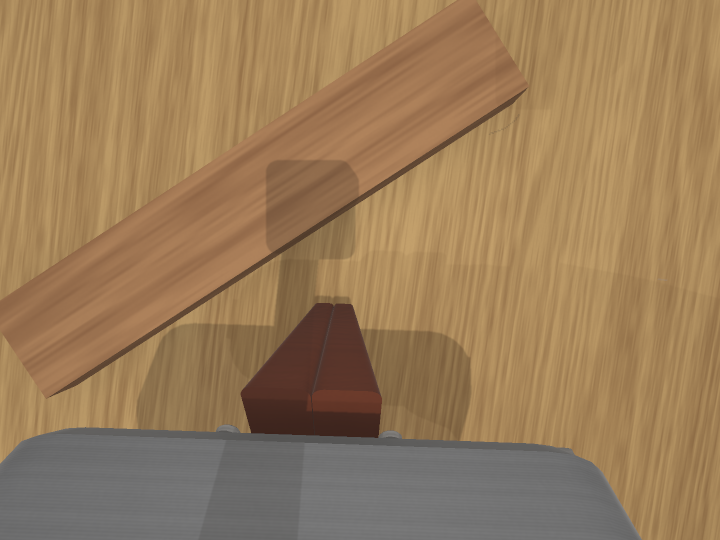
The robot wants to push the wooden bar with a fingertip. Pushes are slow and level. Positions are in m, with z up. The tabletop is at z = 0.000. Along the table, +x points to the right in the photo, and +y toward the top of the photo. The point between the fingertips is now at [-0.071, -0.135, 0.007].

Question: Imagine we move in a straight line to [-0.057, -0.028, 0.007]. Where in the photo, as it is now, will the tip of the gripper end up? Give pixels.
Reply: [372, 36]

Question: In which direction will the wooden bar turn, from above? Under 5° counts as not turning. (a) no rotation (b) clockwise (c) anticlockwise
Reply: c

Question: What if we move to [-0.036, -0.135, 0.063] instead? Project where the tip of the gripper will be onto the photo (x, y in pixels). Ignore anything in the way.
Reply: [481, 371]

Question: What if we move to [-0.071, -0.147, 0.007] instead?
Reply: [334, 351]

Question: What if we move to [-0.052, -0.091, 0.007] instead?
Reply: [385, 204]

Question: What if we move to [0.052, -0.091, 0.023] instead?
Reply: [708, 195]
